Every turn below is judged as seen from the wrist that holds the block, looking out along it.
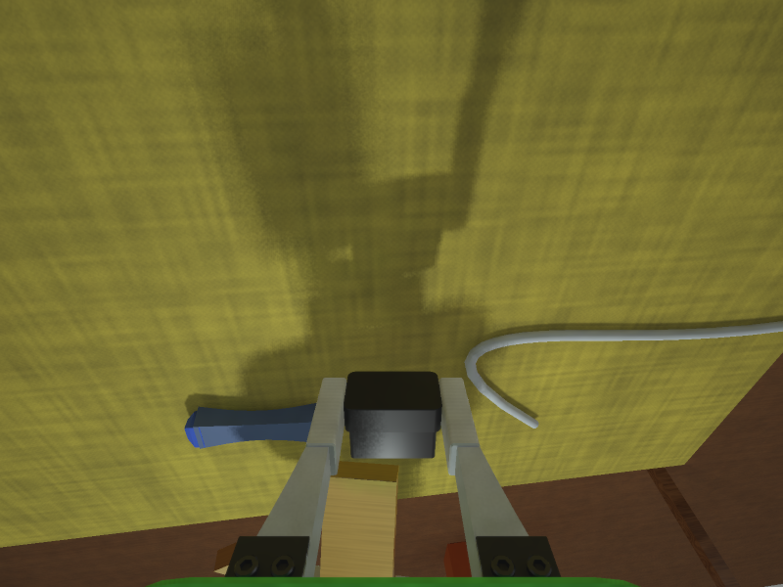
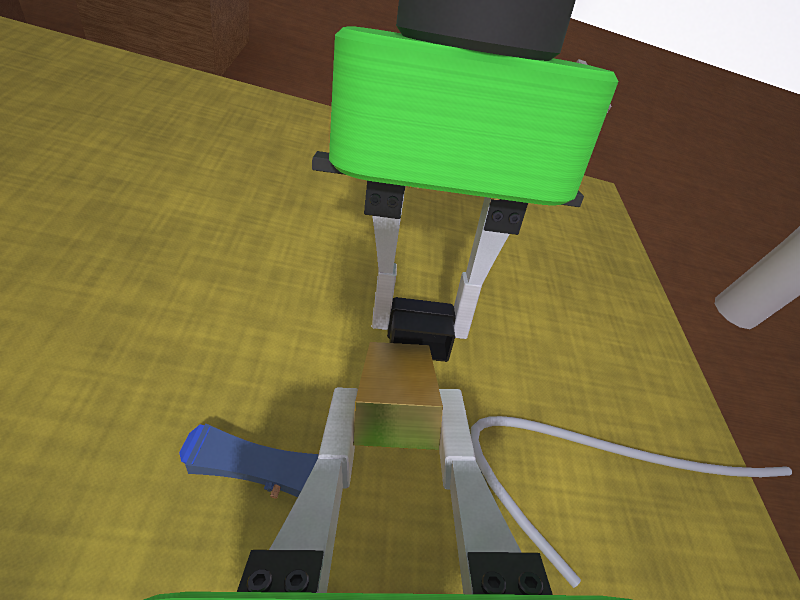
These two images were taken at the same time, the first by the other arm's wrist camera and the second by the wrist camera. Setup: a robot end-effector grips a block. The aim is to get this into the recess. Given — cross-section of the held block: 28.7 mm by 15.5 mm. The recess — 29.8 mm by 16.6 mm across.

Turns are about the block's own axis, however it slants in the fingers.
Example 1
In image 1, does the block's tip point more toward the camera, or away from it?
Toward

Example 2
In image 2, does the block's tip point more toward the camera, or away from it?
Away

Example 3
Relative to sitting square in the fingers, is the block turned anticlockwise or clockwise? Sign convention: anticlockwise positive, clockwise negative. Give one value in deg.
-3
